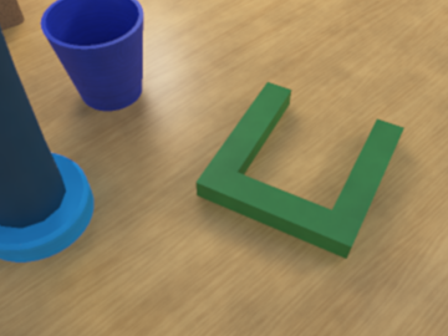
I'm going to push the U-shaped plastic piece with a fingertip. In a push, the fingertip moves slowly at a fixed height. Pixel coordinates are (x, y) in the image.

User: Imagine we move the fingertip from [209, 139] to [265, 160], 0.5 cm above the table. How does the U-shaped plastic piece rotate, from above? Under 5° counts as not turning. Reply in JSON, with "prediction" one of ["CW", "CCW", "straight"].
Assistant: {"prediction": "straight"}
